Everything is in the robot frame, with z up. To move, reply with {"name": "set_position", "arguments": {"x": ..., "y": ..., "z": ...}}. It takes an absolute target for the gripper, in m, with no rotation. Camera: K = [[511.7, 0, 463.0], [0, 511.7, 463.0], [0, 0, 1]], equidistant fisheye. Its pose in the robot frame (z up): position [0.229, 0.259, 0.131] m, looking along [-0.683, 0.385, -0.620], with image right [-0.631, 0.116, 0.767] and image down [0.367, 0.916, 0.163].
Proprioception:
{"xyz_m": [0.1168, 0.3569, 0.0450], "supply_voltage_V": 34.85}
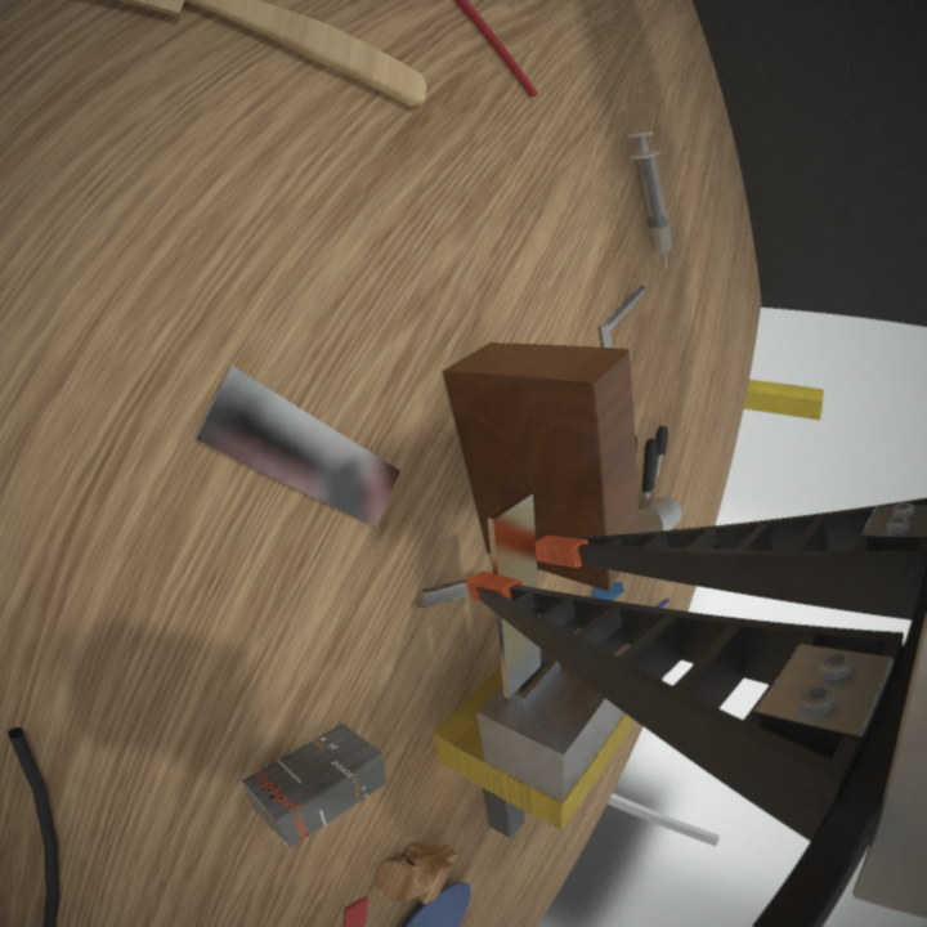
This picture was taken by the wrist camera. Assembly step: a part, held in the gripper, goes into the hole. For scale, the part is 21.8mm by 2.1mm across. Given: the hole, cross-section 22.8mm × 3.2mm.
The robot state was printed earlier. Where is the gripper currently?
[0.1168, 0.3569, 0.0450]
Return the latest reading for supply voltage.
34.85 V
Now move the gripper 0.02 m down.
{"name": "set_position", "arguments": {"x": 0.1168, "y": 0.3569, "z": 0.0250}}
